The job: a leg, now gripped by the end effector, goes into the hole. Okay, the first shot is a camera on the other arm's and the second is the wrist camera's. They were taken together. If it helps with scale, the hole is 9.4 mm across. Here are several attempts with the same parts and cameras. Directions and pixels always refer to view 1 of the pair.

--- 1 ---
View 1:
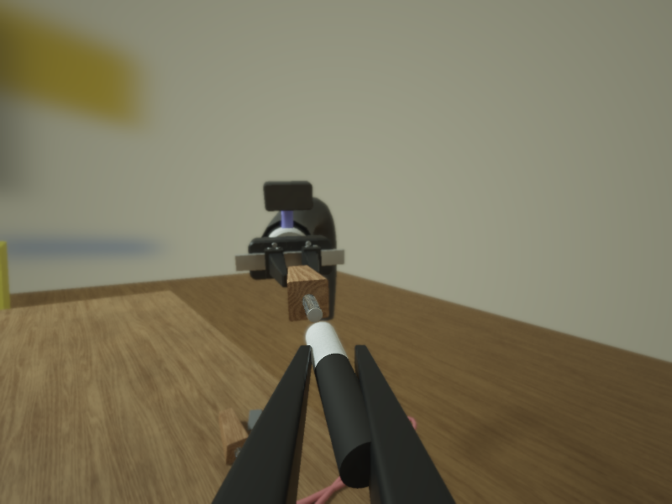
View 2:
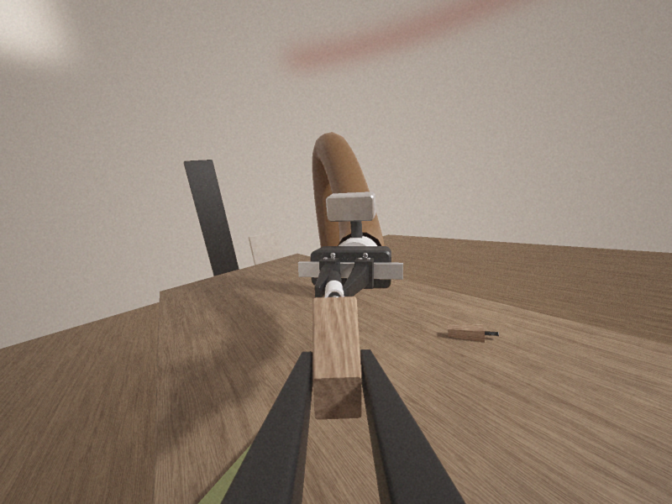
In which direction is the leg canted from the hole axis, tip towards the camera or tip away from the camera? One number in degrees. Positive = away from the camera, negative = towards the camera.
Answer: -3
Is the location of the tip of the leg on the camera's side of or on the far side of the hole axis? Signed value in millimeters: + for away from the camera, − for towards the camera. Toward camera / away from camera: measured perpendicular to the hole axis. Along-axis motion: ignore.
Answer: -2.7
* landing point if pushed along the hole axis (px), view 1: (320, 330)
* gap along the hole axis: 14.2 mm

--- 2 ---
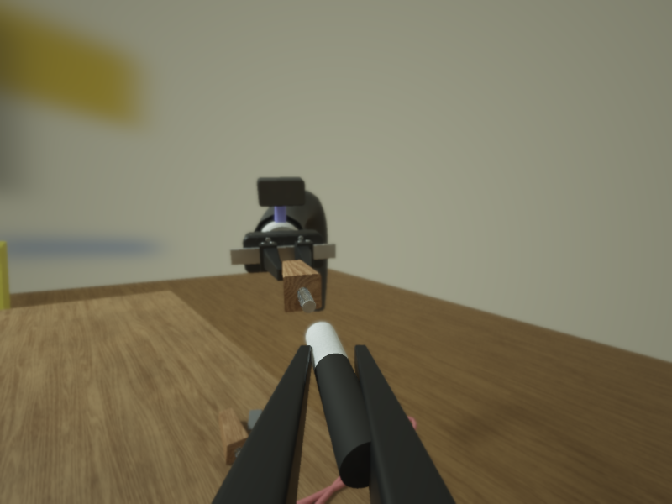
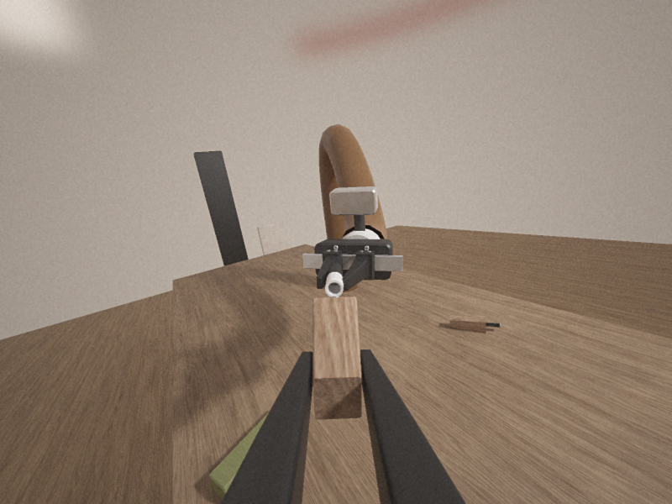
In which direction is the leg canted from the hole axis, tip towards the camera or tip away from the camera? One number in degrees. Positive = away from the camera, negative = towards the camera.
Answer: -1
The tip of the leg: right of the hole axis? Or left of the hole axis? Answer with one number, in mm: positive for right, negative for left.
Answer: -0.7
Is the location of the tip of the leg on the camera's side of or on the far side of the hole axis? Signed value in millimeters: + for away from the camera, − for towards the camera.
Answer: -1.3
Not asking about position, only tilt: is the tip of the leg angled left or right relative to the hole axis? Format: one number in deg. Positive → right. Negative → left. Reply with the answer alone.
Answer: 2
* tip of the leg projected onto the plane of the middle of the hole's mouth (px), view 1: (318, 333)
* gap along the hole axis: 28.3 mm

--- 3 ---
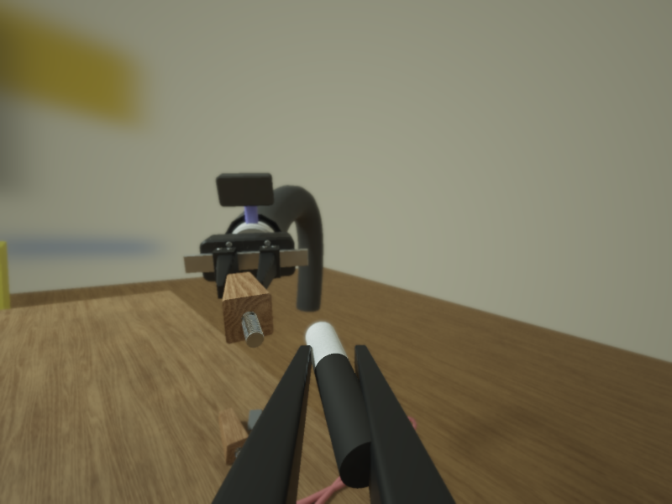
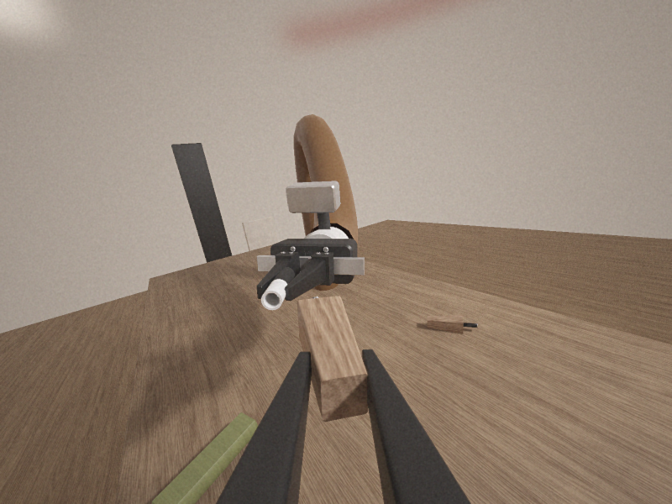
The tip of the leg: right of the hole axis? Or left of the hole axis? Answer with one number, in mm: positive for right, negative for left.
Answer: -28.0
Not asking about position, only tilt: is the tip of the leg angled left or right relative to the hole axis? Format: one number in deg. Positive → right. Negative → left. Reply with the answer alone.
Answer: 10
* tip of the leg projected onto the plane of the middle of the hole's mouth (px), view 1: (254, 345)
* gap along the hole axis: 4.3 mm

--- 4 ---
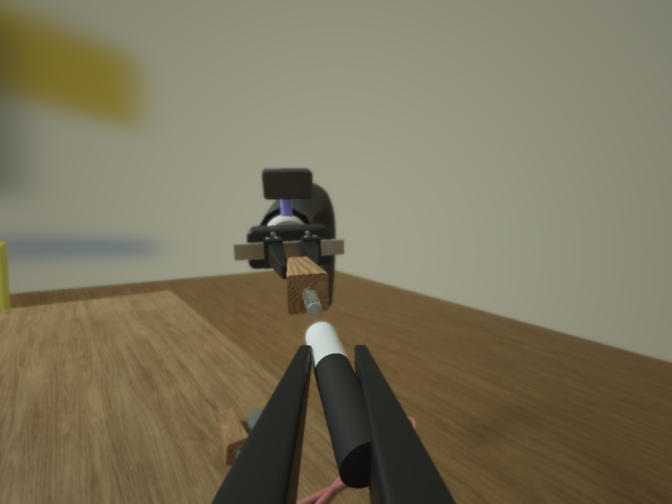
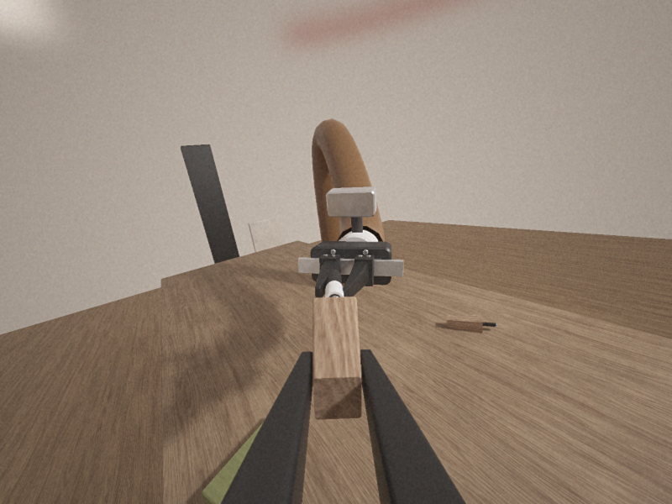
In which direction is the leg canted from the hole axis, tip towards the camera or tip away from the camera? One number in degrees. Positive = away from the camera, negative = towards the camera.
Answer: 0
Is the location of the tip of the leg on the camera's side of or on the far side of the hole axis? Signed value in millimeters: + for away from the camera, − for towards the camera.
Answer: -5.1
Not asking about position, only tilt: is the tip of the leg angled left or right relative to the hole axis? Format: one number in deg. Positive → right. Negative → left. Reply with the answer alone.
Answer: 0
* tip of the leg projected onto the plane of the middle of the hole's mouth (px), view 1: (320, 324)
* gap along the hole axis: 14.5 mm

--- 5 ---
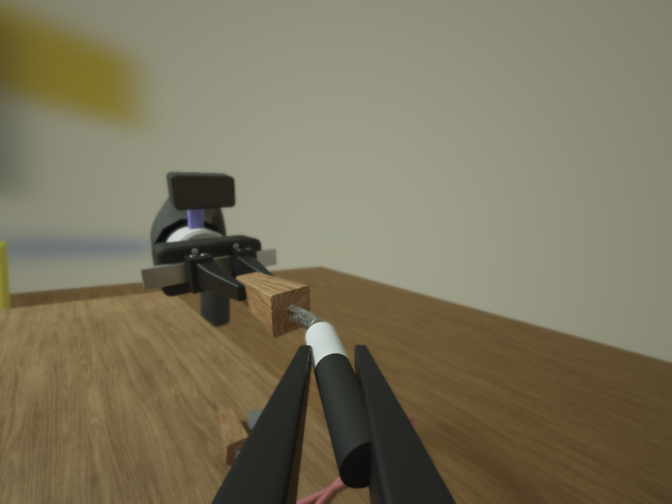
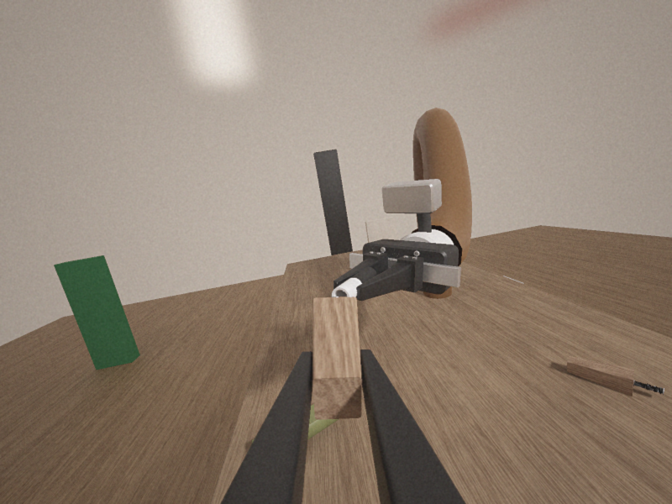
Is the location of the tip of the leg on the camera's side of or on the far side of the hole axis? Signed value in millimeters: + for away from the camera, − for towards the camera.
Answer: 0.0
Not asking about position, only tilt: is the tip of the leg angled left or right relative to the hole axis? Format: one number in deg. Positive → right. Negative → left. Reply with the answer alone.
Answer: 26
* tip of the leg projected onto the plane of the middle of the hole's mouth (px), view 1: (320, 335)
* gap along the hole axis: 8.7 mm

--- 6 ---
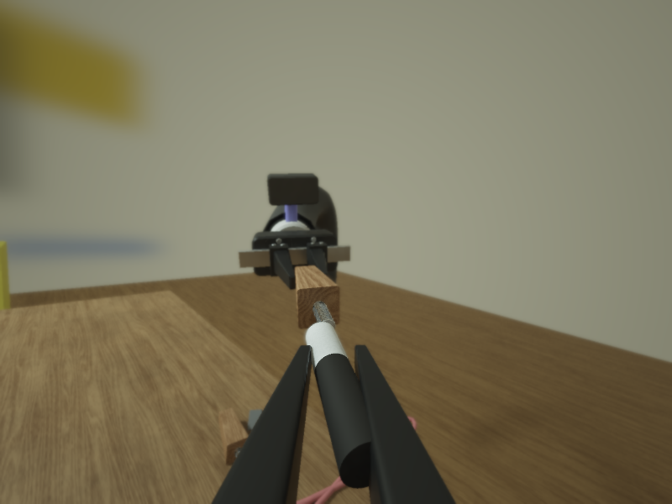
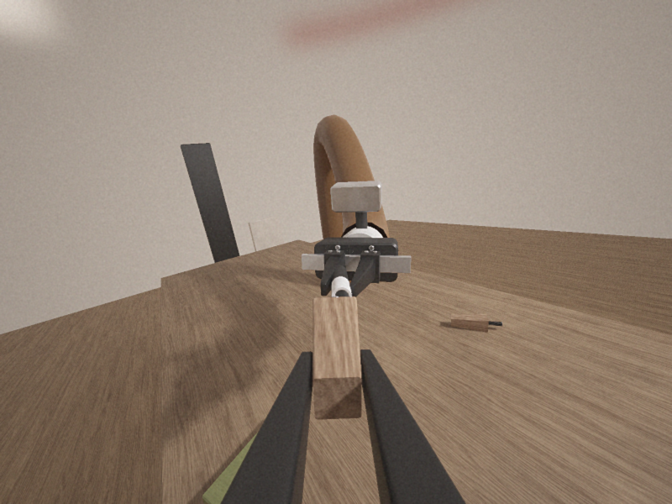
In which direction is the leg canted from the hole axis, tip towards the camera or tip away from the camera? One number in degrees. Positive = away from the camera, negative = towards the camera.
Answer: 0
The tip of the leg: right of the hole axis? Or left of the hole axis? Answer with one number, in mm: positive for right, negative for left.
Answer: 4.4
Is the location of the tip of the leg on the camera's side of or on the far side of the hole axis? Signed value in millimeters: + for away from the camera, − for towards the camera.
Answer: 1.7
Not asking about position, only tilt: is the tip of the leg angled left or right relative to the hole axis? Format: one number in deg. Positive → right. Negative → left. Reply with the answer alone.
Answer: 0
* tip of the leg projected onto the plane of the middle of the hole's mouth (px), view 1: (331, 334)
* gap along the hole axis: 7.0 mm
